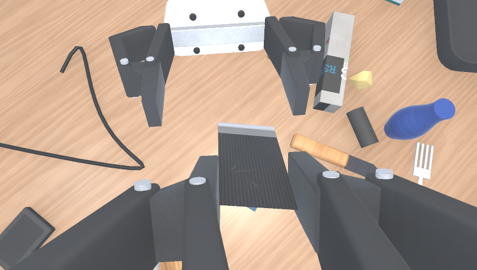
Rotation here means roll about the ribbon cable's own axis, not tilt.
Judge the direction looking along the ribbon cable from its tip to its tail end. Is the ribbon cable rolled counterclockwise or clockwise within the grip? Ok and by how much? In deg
9° counterclockwise
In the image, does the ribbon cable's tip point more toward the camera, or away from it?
Away
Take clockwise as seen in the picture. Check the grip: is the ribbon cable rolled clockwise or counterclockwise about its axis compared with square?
Clockwise
